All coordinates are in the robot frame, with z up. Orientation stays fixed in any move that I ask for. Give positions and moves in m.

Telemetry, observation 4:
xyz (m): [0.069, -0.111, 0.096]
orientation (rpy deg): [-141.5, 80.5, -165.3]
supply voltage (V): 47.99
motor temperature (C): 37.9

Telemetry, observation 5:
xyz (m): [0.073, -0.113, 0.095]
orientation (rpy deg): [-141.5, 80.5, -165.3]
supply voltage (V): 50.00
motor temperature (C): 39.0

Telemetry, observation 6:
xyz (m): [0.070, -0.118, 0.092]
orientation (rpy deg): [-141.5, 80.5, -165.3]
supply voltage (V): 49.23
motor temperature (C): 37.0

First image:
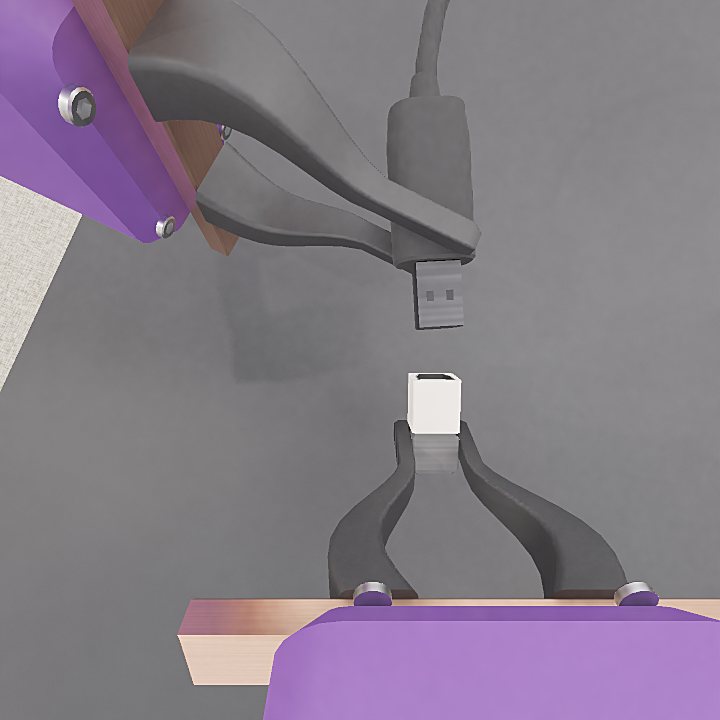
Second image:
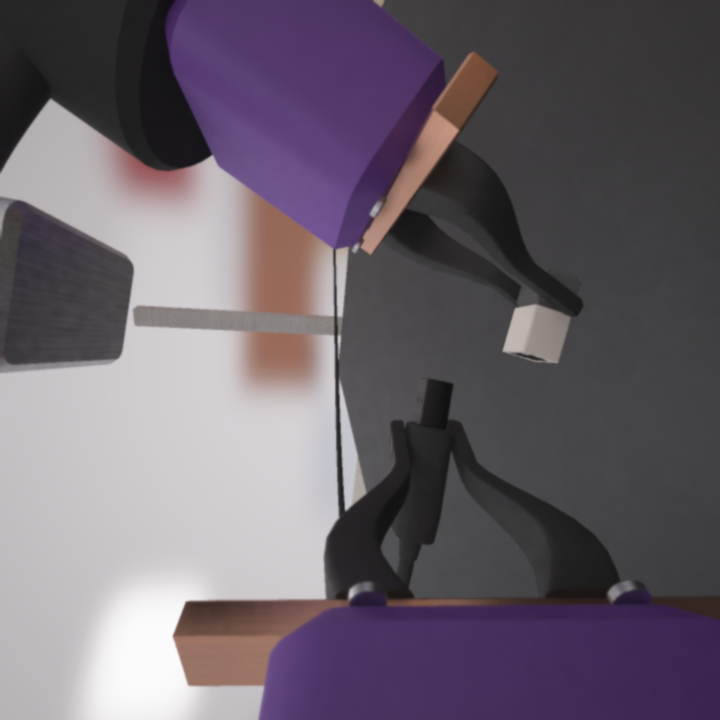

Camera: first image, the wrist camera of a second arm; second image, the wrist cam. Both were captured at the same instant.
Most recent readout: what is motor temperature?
37.0 C

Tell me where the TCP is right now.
[0.070, -0.118, 0.092]
